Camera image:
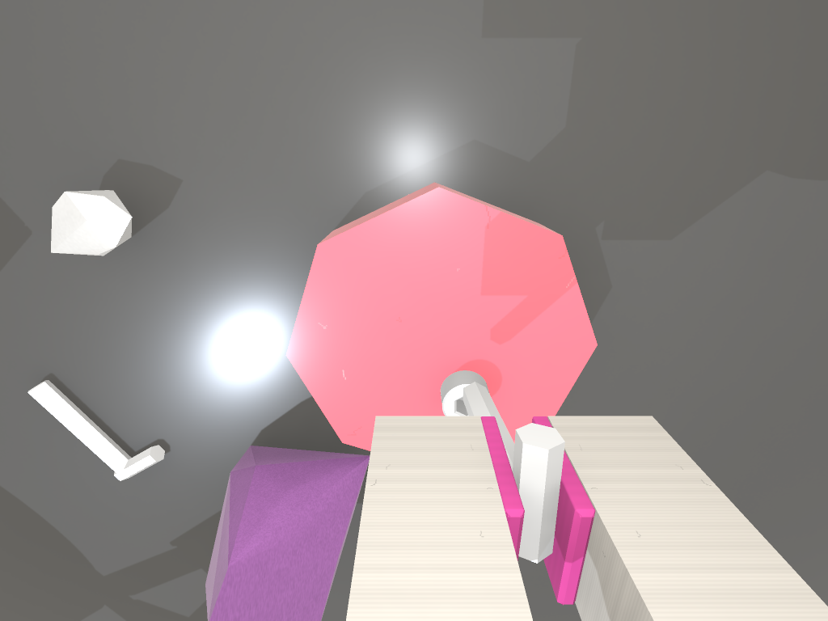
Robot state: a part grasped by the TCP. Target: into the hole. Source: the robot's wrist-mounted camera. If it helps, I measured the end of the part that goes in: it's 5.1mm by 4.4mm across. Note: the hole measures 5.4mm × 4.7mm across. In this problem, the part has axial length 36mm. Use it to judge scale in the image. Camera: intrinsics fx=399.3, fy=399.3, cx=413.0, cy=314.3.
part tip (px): (474, 393)
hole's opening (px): (467, 406)
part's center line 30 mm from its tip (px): (521, 504)
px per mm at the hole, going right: 4.6
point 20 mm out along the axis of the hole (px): (482, 474)
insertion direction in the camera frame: [0.00, -0.37, 0.93]
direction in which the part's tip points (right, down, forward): [-0.05, -0.27, 0.96]
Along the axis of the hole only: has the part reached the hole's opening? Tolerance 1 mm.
no
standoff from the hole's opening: 6.6 mm
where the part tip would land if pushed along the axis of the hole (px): (469, 375)
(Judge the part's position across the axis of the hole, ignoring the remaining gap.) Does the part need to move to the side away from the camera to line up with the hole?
Yes
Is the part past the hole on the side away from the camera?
No
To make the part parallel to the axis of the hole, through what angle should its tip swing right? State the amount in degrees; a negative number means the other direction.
4
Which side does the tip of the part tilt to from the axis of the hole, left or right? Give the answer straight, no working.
left
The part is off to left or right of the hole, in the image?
Right
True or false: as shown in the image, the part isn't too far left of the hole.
True
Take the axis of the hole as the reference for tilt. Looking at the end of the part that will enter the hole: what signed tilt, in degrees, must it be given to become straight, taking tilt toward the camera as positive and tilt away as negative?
5°
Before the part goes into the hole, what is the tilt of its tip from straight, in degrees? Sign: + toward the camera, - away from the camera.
-5°
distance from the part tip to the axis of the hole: 7.7 mm
